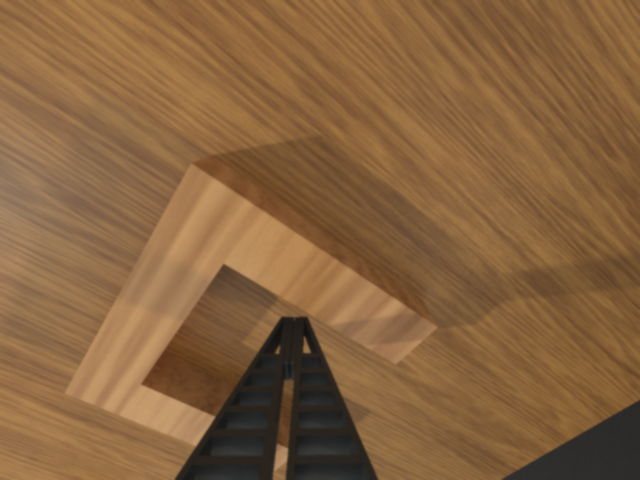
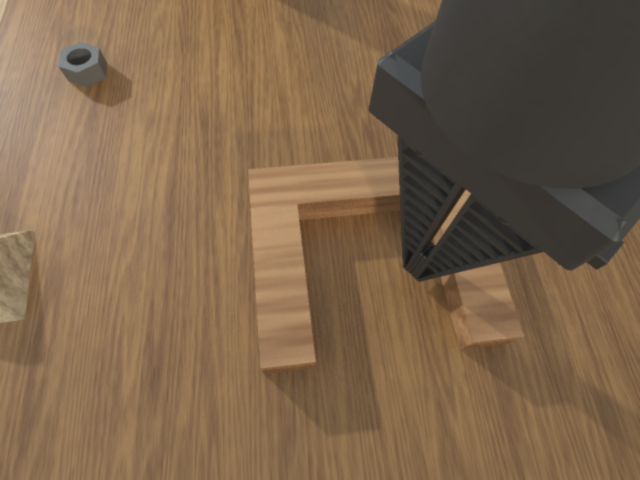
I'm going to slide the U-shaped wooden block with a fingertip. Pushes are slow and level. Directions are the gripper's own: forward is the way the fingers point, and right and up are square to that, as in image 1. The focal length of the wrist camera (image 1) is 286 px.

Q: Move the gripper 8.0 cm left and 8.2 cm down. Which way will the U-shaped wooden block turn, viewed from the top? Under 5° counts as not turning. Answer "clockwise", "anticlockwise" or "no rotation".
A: clockwise

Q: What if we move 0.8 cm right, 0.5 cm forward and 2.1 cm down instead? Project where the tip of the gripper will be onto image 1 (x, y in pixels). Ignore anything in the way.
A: (311, 350)

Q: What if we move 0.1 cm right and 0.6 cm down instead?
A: (297, 335)
